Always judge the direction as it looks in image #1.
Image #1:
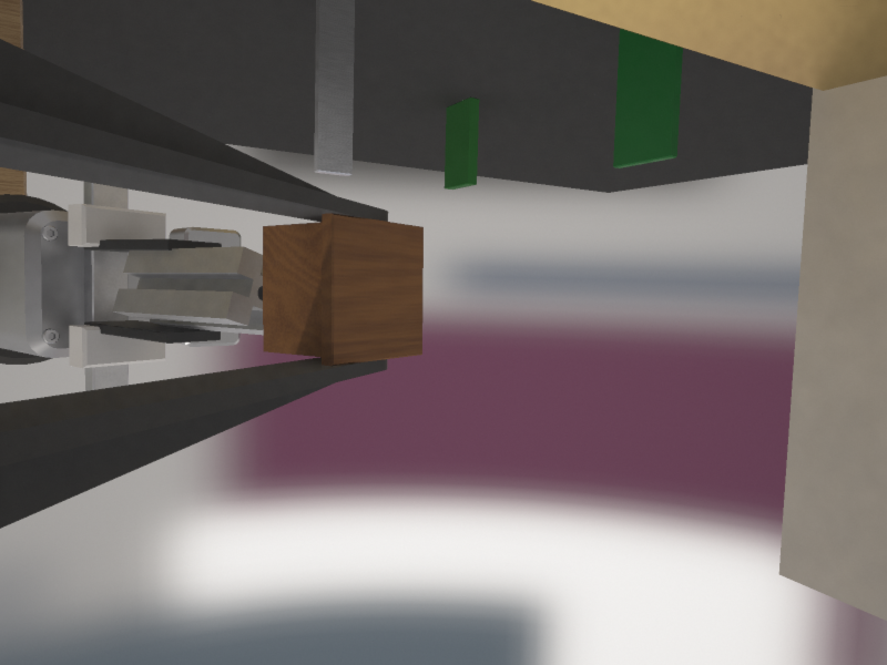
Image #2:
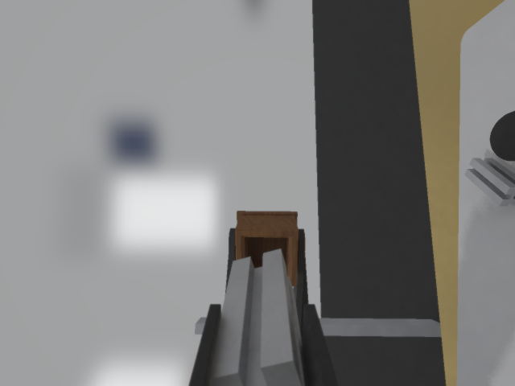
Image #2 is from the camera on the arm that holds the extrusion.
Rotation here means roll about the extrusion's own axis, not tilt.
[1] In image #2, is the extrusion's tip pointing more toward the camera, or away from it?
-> away
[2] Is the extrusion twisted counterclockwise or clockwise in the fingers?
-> clockwise
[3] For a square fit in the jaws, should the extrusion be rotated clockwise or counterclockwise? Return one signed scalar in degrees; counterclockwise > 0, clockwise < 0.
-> 17
